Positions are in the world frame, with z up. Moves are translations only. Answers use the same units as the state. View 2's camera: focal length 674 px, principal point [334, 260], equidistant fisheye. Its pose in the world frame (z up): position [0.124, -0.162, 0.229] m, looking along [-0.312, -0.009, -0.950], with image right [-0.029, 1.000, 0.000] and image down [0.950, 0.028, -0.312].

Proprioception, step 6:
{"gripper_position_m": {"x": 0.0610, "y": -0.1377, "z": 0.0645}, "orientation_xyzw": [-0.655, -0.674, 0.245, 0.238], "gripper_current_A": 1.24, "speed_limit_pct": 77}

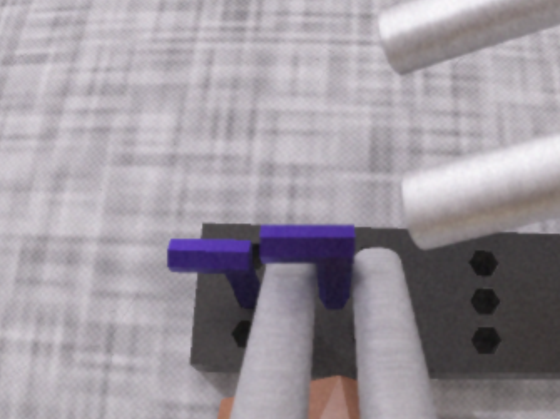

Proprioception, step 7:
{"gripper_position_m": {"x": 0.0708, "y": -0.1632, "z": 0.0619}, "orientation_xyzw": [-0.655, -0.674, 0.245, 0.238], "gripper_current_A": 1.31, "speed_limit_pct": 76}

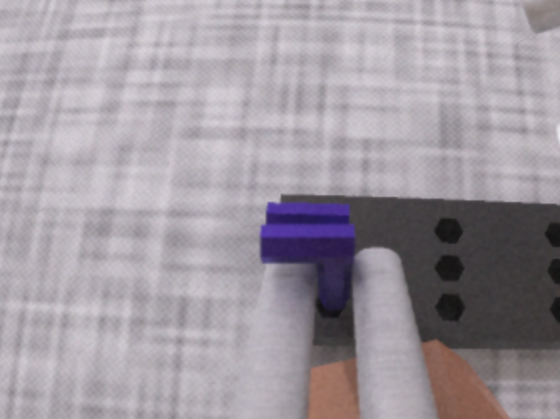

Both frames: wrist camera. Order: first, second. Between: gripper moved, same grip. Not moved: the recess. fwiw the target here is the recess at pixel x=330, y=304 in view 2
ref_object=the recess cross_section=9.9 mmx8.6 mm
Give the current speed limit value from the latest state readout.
76%
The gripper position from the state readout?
{"x": 0.0708, "y": -0.1632, "z": 0.0619}
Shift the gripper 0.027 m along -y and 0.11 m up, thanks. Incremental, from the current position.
{"x": 0.0000, "y": -0.0270, "z": 0.1100}
